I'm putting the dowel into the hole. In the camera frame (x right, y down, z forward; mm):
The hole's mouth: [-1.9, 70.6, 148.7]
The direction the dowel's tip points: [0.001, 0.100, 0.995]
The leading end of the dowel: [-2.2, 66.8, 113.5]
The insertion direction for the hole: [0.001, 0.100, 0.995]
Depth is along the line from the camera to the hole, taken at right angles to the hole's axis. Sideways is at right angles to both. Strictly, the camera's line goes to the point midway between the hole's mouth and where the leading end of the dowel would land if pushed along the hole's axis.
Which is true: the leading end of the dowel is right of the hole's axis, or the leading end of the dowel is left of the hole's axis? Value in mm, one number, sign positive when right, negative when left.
-0.3
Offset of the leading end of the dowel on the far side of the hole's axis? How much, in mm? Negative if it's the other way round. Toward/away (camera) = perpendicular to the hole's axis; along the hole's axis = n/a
-0.3
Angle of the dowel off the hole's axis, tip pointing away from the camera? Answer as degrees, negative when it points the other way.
0
